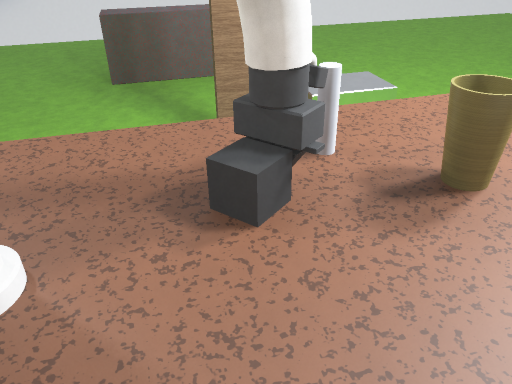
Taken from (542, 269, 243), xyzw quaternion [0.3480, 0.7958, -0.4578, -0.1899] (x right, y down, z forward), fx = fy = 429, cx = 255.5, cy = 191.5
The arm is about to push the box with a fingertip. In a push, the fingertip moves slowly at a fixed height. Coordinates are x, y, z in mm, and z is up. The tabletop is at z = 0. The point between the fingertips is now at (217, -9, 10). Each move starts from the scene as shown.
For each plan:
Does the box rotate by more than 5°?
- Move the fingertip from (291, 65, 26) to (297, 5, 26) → Yes
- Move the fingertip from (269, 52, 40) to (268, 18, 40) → No
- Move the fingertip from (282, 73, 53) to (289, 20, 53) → Yes
